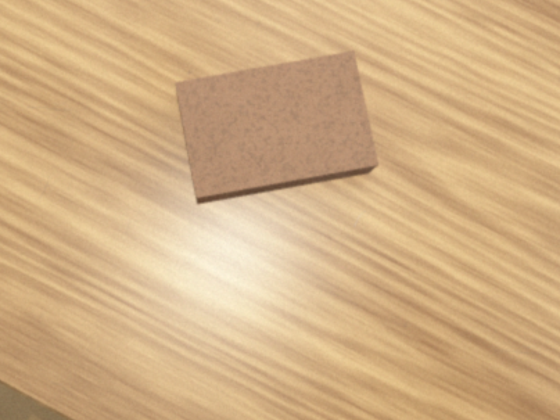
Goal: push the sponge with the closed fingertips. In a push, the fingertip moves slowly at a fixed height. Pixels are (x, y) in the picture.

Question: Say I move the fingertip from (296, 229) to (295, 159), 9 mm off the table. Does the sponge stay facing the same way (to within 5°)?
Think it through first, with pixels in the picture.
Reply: In the picture, it goes mostly up.
The center of mass is at (274, 128).
The push's line passes right of the center of mass.
Pushing up, right of the center of mass, turns it counterclockwise.
Answer: No.
